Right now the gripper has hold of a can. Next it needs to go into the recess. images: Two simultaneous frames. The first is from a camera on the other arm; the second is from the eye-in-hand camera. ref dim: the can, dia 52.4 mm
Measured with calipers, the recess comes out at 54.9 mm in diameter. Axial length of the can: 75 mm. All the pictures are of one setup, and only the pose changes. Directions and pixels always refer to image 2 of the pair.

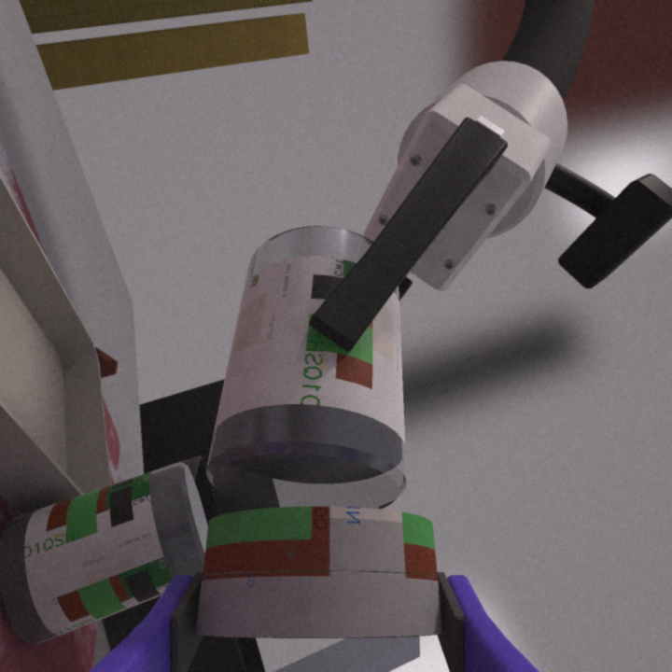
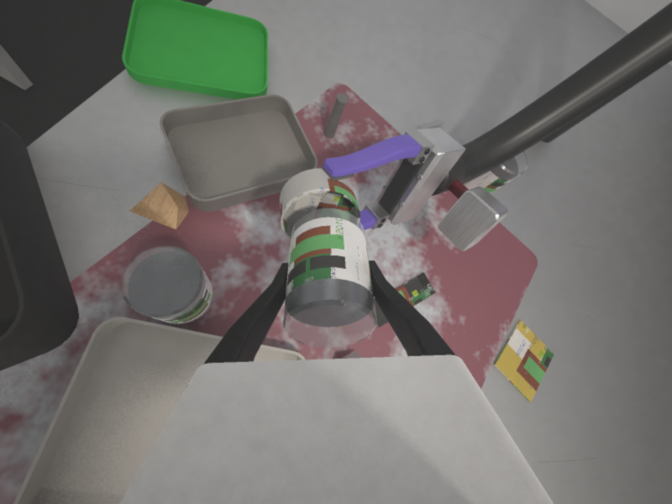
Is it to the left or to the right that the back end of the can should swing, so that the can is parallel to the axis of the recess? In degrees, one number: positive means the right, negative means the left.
6

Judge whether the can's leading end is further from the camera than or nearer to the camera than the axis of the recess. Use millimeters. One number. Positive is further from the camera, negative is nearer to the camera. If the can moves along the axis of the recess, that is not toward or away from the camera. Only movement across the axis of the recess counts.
5.8

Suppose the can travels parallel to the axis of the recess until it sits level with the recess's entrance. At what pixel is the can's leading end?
(326, 226)

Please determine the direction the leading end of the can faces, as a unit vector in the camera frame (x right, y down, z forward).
[-0.04, -0.74, 0.67]

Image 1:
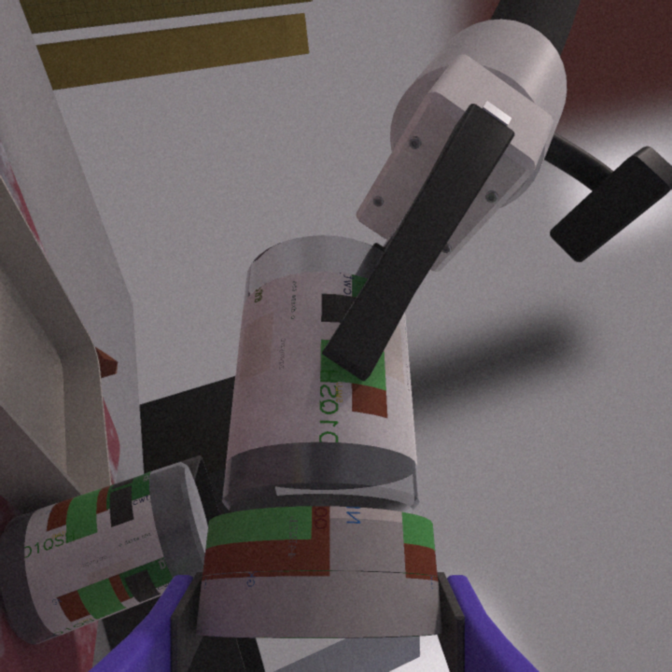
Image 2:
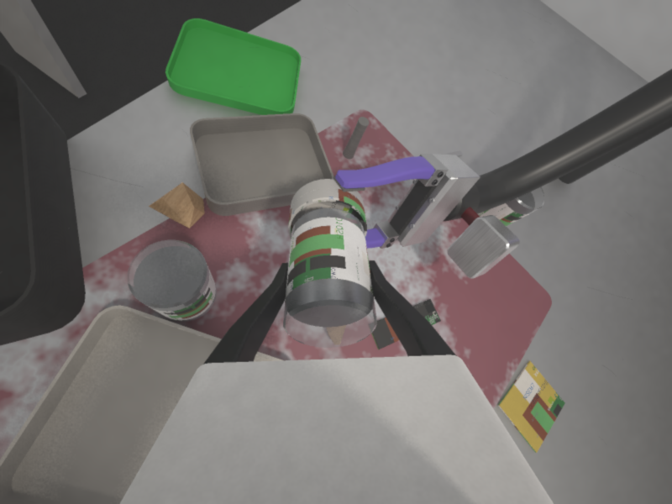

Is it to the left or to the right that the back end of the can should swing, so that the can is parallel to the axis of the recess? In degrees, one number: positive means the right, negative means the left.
0

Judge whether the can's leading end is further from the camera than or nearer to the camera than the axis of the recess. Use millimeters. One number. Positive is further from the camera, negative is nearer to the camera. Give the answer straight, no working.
0.0

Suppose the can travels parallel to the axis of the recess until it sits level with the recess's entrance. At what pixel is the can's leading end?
(328, 231)

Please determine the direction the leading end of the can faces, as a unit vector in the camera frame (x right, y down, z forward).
[-0.04, -0.74, 0.67]
